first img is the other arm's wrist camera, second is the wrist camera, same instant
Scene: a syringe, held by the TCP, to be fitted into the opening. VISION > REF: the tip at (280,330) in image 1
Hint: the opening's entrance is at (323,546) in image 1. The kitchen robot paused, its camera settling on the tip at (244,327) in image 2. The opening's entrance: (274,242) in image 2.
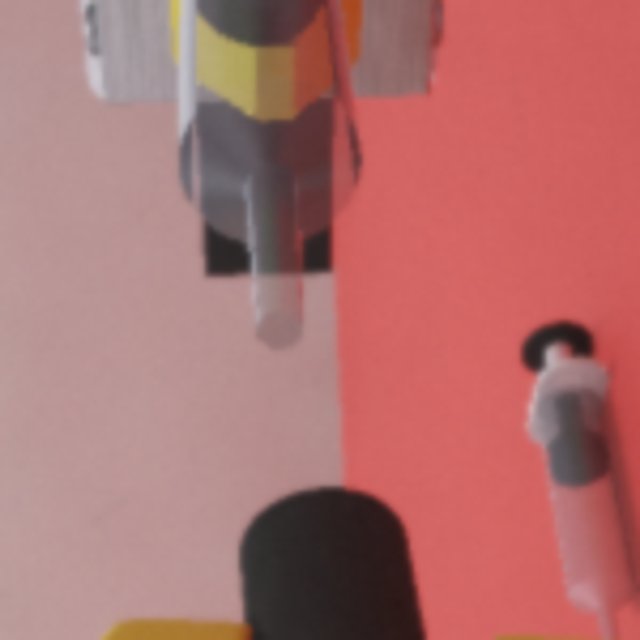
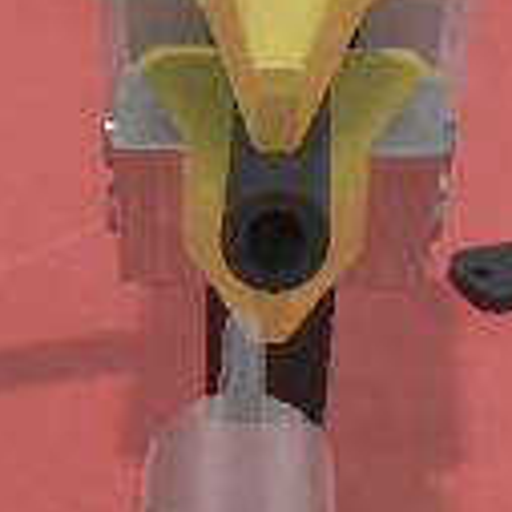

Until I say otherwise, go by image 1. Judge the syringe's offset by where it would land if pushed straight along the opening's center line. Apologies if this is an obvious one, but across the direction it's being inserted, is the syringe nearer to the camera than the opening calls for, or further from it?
nearer
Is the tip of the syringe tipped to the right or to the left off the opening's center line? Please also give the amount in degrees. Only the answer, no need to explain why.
2° left
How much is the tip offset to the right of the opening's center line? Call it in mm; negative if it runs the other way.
-0.9
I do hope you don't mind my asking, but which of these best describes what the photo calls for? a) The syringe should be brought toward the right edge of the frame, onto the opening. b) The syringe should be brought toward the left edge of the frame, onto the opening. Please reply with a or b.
a
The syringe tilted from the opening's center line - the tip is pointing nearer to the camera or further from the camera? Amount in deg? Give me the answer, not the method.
1° nearer
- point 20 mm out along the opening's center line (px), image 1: (294,332)
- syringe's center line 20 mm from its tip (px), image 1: (270,165)
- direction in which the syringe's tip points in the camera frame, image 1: [0.05, 0.73, -0.68]
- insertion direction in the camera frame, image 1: [0.08, 0.75, -0.66]
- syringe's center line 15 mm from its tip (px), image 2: (239,435)
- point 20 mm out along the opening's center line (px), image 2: (268,356)
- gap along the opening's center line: 17.5 mm
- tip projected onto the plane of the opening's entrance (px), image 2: (251,229)
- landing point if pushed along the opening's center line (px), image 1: (303,520)
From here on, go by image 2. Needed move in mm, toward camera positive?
-1.1 mm
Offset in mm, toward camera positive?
1.1 mm
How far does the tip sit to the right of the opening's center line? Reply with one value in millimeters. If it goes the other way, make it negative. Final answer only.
-2.1
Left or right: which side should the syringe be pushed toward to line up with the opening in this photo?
right
